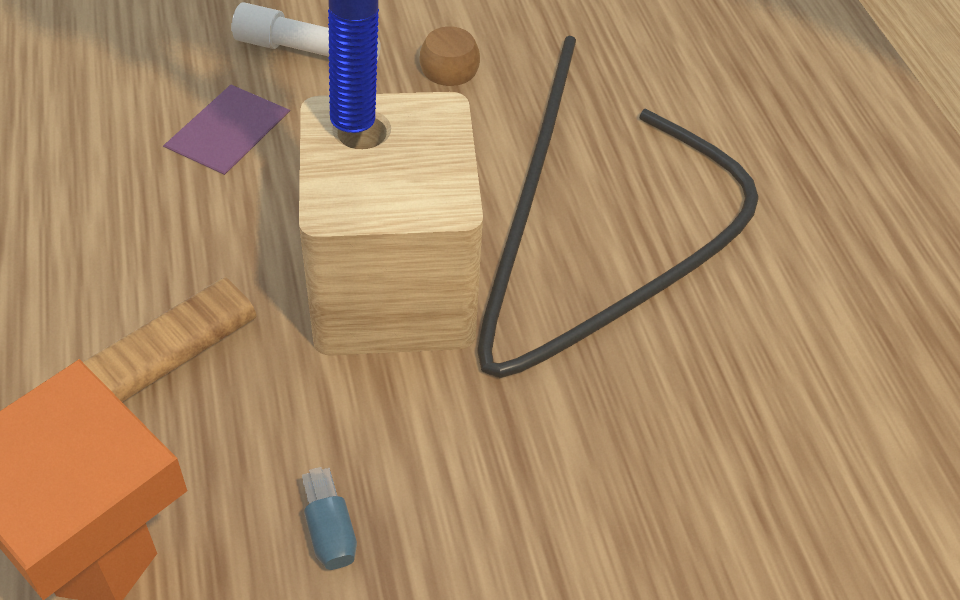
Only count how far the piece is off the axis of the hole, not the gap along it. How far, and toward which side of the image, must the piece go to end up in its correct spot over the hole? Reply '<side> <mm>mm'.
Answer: right 3.7mm
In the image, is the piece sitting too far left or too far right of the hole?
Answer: Left
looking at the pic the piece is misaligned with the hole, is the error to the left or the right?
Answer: to the left
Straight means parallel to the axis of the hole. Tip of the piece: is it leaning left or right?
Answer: Left.
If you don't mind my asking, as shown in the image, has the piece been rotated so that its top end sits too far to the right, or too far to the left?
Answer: Its top end sits 3.1° too far to the right.
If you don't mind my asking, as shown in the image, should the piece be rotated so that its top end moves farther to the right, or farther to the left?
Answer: Its top end should move 3.1° farther to the left.
